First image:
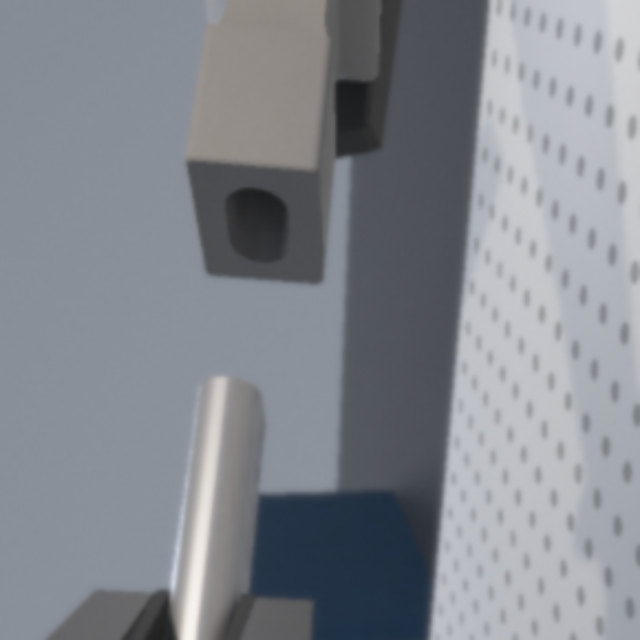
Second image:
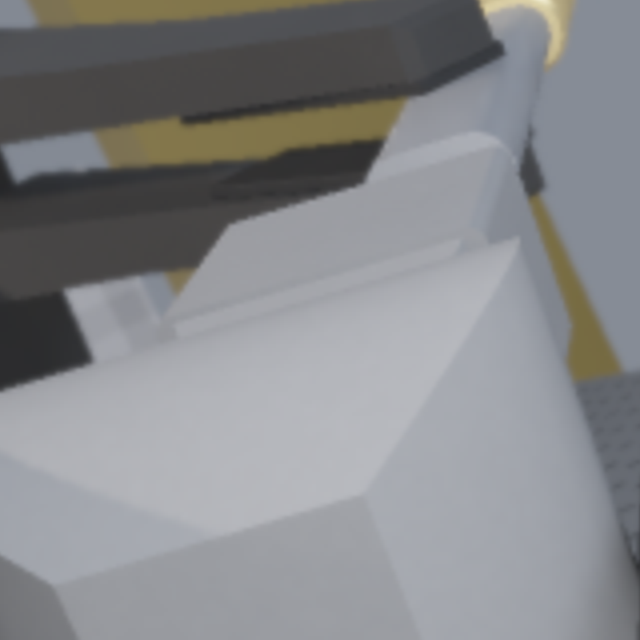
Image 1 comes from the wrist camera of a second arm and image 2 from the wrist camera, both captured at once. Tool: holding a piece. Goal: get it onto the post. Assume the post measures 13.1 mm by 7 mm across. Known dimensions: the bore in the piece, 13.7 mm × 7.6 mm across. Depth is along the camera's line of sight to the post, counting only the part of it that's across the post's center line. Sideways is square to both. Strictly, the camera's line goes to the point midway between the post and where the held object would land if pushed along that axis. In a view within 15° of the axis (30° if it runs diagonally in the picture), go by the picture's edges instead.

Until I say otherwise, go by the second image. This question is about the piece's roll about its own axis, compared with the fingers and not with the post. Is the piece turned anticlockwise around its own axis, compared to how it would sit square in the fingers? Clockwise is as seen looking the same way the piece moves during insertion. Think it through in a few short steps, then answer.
Across its leading end, its midline runs from (259, 323) to (542, 239)
Square in the fingers, that would run from (249, 272) to (549, 290)
So it's rolled about 21° anticlockwise
So: Yes

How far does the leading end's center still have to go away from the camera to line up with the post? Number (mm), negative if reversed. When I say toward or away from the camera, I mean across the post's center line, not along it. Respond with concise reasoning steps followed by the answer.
The second image: leading end at (400, 281), post at (440, 183)
The first image: leading end at (258, 226), post at (232, 409)
Let g be the gap along the axis, d the offset away from the second image's camera, and s the offset to the right in the second image
s ≈ -0.2 mm
In the second image it looks 7.7 mm out along the axis: 0.27 g + 0.96 d = 7.7
In the first image it looks 22.4 mm out along the axis: 0.85 g + 0.39 d - 0.35 s = 22.4
Solving: g = 25.9 mm, d = 0.7 mm
So: -0.7

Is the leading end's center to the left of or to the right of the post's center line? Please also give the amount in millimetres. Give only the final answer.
0.2 mm left

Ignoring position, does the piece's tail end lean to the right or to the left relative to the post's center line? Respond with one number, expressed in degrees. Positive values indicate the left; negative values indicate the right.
0

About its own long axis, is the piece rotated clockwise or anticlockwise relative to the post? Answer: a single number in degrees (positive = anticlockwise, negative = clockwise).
-1
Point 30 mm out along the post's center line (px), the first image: (257, 203)
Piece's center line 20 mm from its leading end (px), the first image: (274, 103)
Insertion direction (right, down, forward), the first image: [-0.01, 0.91, -0.42]
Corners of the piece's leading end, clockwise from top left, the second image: (220, 226), (507, 140), (575, 334), (297, 417)
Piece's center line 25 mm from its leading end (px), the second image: (349, 406)
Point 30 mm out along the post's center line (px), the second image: (400, 289)
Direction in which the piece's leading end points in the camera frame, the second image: [-0.07, -0.31, 0.95]
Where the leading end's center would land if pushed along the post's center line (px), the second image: (435, 191)
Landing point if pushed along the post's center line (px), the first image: (237, 406)
